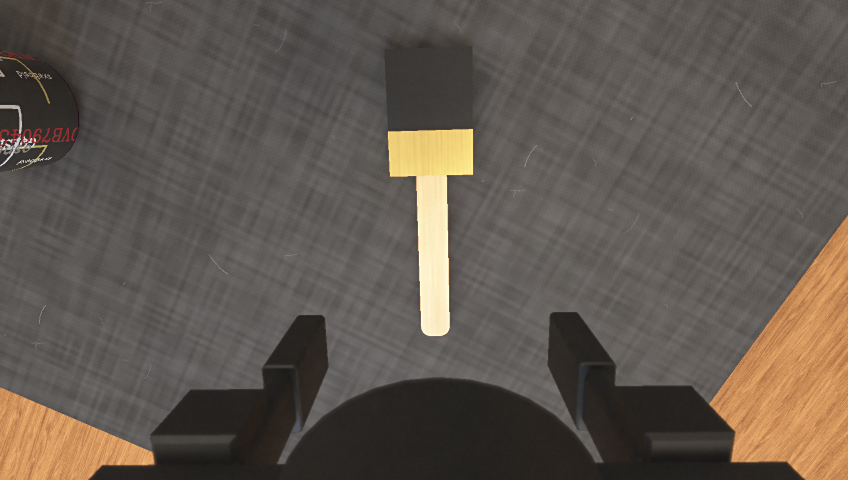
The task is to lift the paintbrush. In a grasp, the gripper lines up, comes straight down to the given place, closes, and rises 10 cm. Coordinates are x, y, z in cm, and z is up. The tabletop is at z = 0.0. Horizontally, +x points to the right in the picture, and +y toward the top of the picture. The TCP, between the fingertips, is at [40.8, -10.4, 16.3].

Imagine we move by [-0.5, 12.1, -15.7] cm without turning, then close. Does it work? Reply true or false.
false

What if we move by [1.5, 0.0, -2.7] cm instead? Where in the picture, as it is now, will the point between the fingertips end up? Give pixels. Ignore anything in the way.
[478, 308]

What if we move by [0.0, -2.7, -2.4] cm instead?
[436, 379]

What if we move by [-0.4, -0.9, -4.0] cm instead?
[425, 318]

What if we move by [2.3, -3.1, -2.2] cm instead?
[498, 393]

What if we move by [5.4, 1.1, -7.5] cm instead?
[555, 247]

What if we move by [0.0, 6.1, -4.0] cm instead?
[437, 137]

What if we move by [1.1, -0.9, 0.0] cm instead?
[471, 367]
